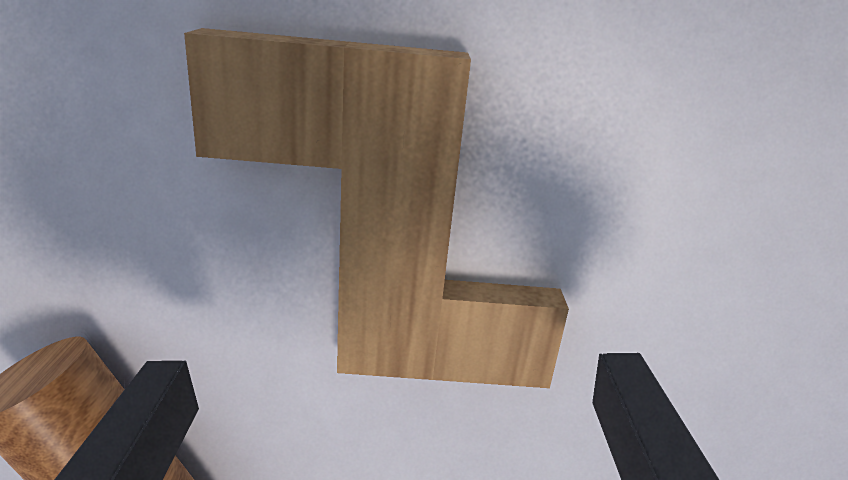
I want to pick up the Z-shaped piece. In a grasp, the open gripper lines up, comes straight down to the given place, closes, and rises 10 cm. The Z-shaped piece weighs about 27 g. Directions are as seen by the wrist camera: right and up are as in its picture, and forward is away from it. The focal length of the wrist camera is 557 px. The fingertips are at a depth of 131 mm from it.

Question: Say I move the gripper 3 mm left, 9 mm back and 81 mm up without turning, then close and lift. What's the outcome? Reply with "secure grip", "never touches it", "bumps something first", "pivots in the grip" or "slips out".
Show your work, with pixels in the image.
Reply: Open fingertips: [161, 27] and [593, 16]
Their height above the table: 5 mm
Way in: clear.
The fingers overlap it by 5 mm from their tips.
They meet a corner or a slope.
That's too steep for friction to hold.
Answer: slips out

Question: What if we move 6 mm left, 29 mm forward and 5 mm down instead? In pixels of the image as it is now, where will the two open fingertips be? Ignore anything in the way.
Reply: [213, 377] and [542, 372]
